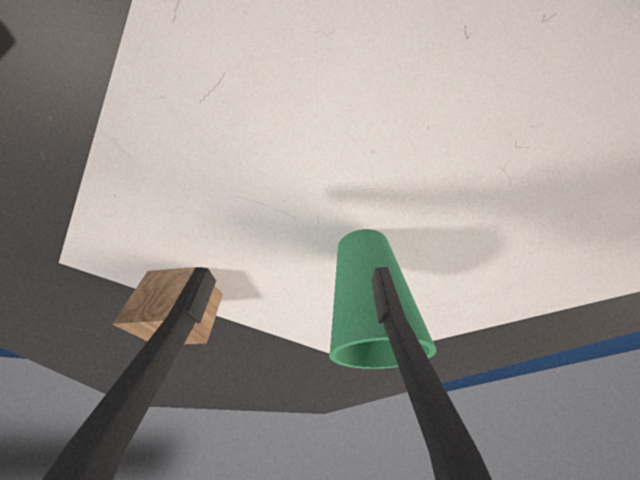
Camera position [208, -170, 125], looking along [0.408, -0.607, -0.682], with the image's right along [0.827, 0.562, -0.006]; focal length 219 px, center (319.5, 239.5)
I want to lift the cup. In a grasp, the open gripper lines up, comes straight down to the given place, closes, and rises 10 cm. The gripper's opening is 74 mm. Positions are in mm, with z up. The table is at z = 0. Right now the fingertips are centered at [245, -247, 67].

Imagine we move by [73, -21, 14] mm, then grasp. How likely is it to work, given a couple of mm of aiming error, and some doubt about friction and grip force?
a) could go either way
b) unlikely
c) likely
c
